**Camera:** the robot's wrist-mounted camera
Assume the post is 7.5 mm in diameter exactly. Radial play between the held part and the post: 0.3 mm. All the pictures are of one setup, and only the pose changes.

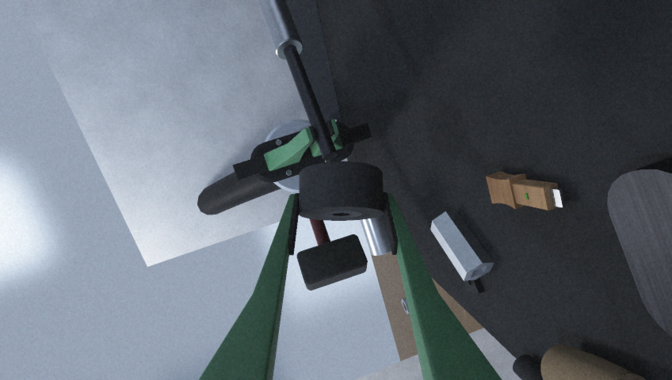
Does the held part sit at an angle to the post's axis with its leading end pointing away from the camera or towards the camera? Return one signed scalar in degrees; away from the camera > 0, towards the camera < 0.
-5
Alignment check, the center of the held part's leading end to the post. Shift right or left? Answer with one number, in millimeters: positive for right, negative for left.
-1.8
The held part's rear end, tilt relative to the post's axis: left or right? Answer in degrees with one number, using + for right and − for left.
-19
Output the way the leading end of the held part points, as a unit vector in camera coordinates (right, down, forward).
[0.00, -0.98, 0.21]

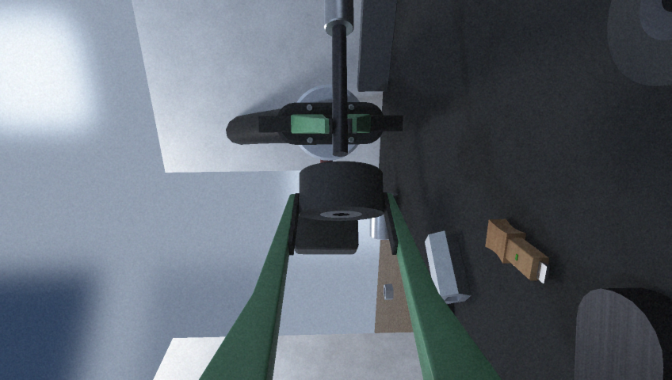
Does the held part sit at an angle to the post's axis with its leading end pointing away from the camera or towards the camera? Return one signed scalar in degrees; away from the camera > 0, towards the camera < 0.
0
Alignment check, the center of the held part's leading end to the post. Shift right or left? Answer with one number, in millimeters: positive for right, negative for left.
-0.1
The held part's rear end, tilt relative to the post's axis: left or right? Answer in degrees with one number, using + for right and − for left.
0
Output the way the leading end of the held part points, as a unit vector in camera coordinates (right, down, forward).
[0.00, -0.98, 0.21]

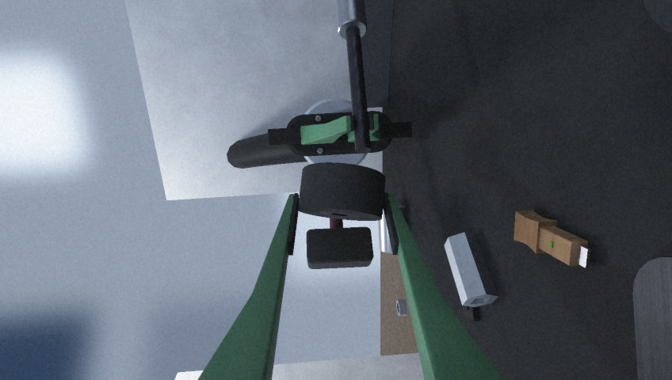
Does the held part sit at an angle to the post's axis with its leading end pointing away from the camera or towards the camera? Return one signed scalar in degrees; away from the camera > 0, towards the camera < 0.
-6
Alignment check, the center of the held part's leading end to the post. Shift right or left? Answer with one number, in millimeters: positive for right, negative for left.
9.9
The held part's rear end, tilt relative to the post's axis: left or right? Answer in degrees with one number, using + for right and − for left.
-10
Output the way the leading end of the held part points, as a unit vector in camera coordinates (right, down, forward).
[0.11, -0.98, 0.16]
